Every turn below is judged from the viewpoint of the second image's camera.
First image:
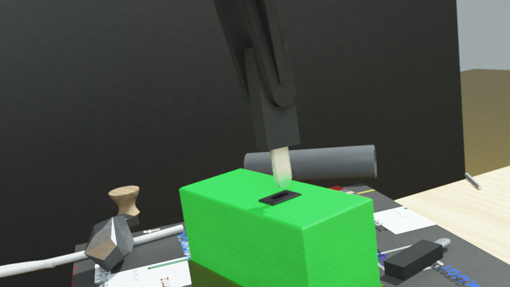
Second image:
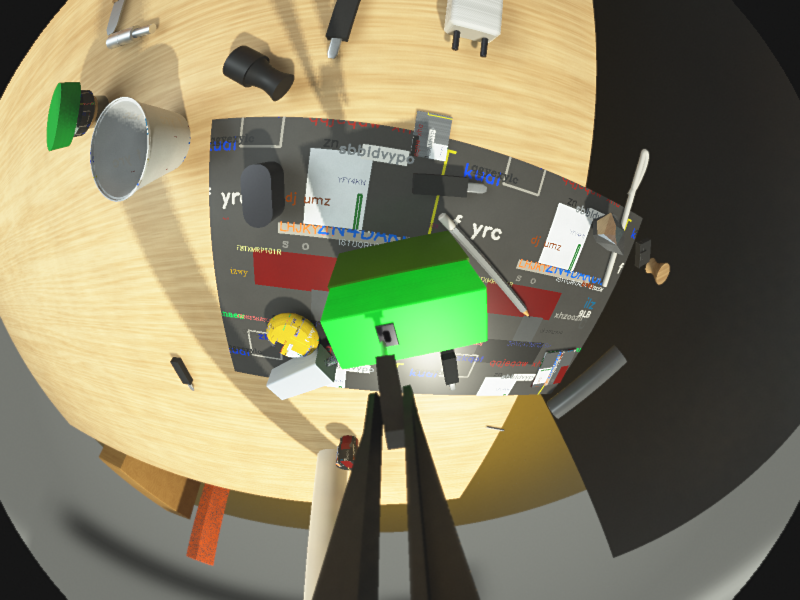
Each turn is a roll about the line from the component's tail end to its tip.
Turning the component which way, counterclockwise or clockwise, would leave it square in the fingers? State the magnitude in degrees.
12° counterclockwise
